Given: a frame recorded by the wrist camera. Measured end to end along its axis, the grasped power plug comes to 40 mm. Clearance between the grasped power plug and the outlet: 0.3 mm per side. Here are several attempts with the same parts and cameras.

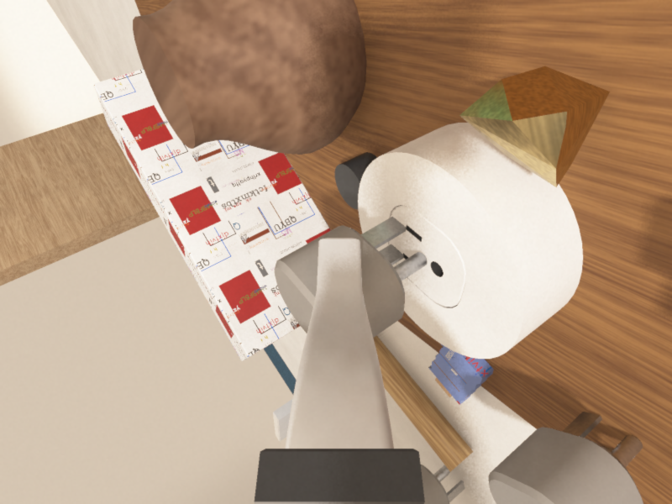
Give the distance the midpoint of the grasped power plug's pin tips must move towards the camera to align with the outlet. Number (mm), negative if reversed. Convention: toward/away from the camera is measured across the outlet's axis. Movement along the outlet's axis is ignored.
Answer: +3
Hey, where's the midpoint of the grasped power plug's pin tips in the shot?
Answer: [409, 246]

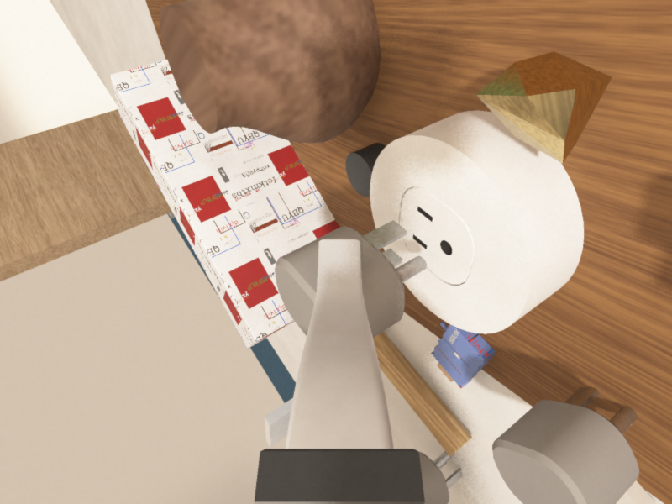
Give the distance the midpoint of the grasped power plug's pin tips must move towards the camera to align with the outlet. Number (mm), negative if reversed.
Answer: 0
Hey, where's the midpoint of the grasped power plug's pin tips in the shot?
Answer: [409, 250]
